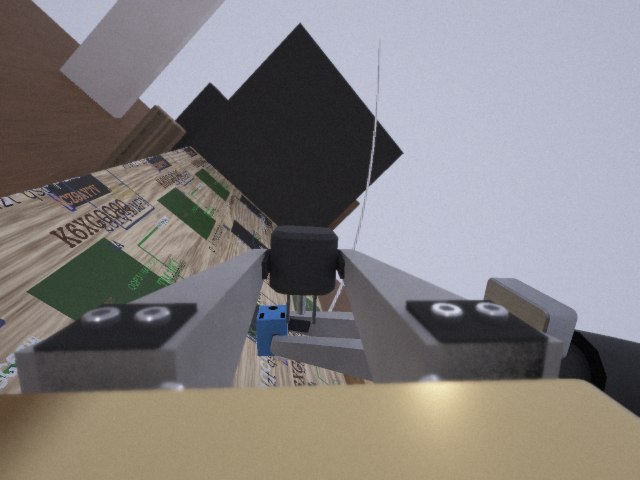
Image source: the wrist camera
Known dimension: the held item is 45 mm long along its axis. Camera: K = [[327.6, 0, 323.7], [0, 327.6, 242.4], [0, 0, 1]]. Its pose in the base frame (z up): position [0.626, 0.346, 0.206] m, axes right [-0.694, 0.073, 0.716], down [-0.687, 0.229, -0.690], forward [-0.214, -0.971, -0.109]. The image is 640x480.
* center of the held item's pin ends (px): [300, 317]
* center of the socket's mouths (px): [272, 311]
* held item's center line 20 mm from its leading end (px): [302, 279]
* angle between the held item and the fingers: 91 degrees
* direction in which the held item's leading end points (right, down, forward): [-0.06, 0.99, 0.16]
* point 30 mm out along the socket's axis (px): [271, 265]
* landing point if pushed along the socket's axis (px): [300, 342]
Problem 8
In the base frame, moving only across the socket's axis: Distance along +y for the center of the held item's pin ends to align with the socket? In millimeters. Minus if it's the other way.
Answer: -36.6
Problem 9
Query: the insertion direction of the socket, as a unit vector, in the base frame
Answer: [-0.71, 0.00, -0.71]
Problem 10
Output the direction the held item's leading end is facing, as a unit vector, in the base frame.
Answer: [-0.67, 0.06, -0.74]
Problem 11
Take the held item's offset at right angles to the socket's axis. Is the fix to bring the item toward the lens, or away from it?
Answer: Away from the lens, 37.4 mm.
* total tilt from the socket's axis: 5 degrees
